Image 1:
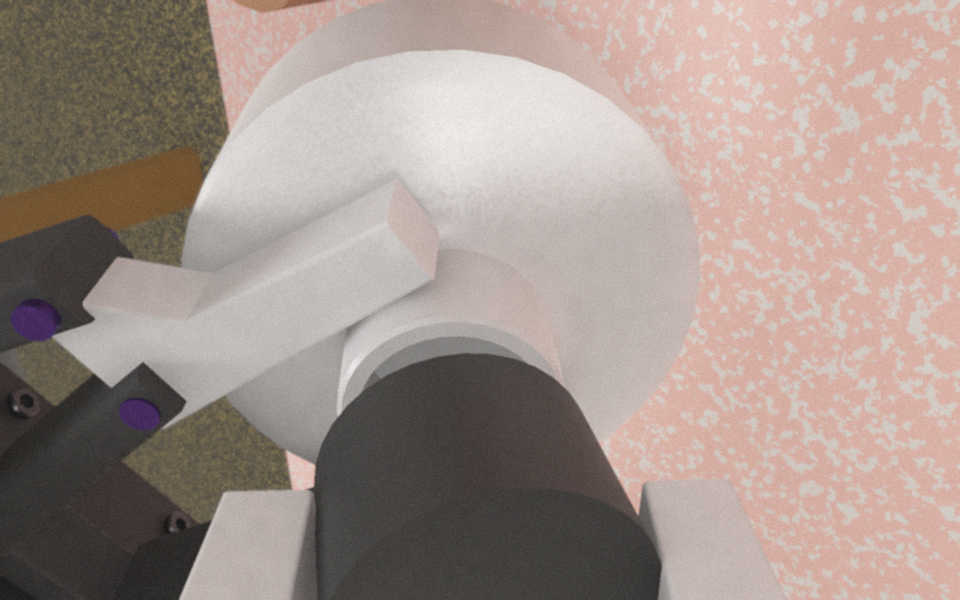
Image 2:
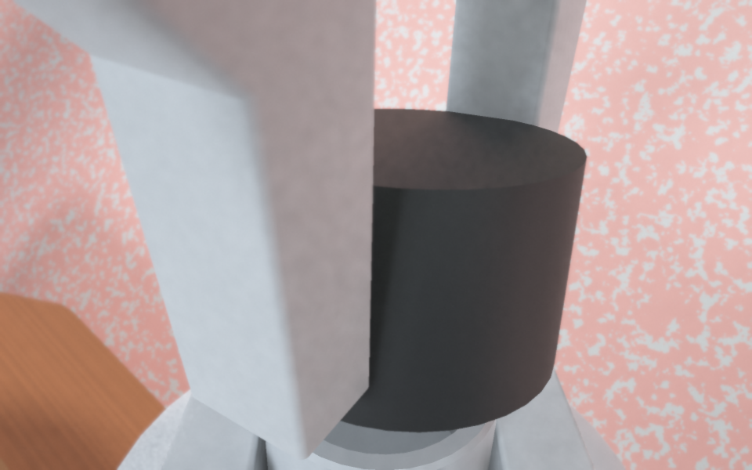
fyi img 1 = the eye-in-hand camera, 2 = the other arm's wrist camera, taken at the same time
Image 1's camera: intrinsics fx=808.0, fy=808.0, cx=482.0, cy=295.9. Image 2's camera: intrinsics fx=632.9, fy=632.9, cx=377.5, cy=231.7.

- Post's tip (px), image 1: (452, 413)
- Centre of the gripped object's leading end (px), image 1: (455, 471)
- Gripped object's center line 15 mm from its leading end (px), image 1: (485, 579)
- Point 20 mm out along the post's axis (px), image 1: (461, 560)
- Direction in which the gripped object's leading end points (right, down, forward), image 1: [-0.20, -0.45, 0.87]
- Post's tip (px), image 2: (380, 375)
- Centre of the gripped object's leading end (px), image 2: (403, 337)
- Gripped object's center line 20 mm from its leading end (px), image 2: (414, 141)
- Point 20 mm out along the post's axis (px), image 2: (387, 211)
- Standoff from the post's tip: 6 mm
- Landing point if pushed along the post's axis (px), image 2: (400, 385)
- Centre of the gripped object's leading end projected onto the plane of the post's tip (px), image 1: (453, 430)
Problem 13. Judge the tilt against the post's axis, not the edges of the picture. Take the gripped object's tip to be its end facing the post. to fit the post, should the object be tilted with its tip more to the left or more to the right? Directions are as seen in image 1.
right
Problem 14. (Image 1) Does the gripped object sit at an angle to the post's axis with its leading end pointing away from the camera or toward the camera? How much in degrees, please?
Away, 4°
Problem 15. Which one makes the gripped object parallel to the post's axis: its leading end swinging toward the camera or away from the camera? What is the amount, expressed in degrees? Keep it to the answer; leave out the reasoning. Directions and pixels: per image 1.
Toward, 4°
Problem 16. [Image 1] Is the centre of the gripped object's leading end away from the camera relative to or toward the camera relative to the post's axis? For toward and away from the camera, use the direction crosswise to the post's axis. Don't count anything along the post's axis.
Away
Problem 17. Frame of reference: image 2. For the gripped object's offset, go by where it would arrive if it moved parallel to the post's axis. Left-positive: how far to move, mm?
2 mm
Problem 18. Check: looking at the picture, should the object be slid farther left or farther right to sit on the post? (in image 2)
Farther left
